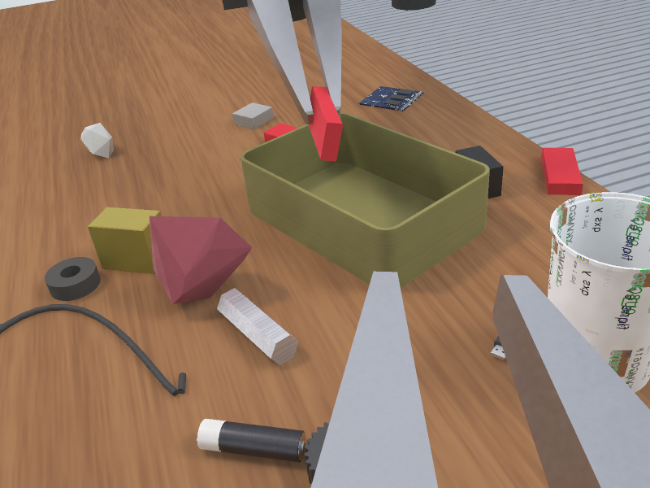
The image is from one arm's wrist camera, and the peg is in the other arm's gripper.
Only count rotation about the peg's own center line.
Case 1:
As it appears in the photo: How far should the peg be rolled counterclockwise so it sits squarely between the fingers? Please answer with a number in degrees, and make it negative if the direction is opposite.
15
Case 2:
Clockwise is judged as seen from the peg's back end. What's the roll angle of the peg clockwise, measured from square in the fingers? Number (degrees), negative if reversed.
-15
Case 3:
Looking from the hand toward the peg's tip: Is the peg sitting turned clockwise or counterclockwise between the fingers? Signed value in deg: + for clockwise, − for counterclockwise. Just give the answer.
-15
